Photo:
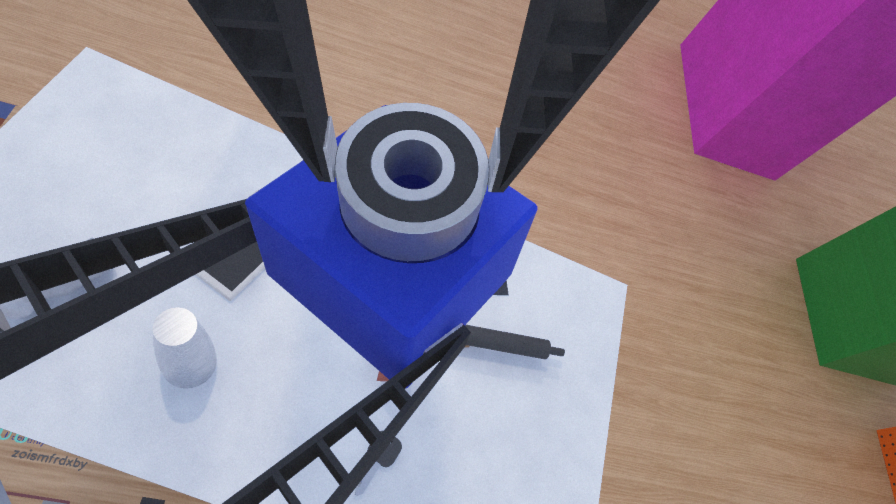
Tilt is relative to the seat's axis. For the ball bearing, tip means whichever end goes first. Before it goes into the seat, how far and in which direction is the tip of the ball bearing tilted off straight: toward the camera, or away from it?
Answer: 10° away from the camera
